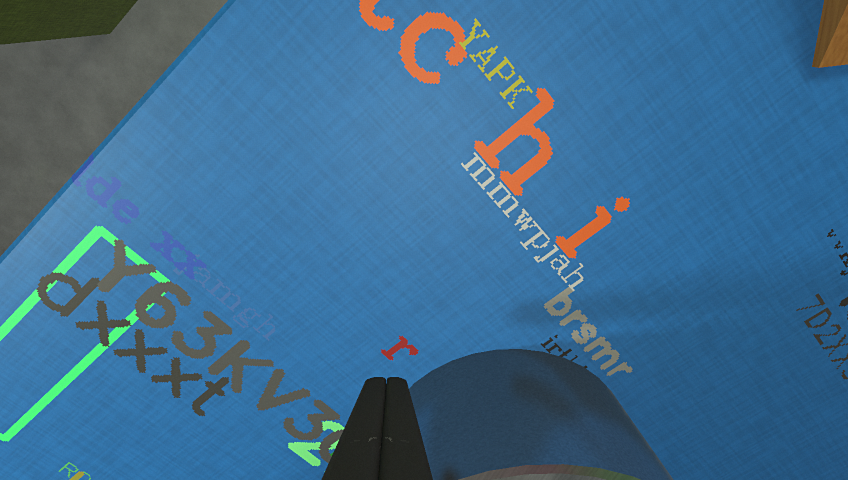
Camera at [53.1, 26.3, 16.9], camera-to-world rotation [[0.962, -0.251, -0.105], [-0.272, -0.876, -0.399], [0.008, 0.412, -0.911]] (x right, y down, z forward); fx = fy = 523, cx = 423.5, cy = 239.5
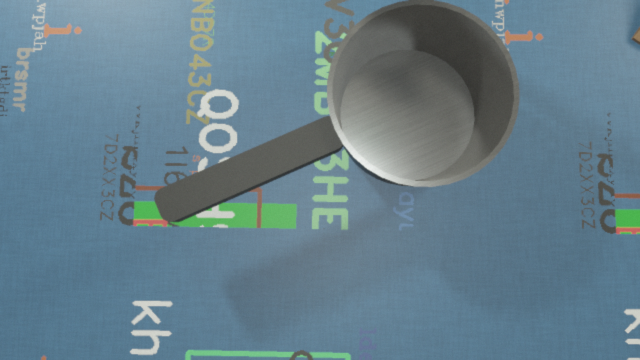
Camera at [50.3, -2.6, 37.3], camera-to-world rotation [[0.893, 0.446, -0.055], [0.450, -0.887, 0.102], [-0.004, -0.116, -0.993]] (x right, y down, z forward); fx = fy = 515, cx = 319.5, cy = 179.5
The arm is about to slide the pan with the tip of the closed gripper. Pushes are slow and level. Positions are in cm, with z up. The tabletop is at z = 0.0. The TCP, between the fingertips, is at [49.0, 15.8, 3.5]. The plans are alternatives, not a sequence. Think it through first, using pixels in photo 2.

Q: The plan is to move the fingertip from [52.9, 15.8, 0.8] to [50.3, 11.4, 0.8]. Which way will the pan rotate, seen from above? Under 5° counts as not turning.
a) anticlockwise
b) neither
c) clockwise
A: Center of mass: [401, 111]
Path: [465, 32] to [408, 68]
Looking along the push, its line passes 2.6 cm right of the center of mass.
Pushing on the right turns it counterclockwise.
Answer: a

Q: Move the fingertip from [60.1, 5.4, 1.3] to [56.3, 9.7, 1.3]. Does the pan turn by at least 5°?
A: Center of mass: [401, 111]
Path: [497, 200] to [474, 123]
Looking along the push, its line passes 5.1 cm right of the center of mass.
Pushing on the right turns it counterclockwise.
Answer: Yes

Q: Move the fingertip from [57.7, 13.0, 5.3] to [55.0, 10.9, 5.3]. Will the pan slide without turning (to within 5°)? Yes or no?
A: Center of mass: [401, 111]
Path: [534, 74] to [481, 83]
Looking along the push, its line passes 0.2 cm right of the center of mass.
That leaves almost no lever to turn it.
Answer: Yes
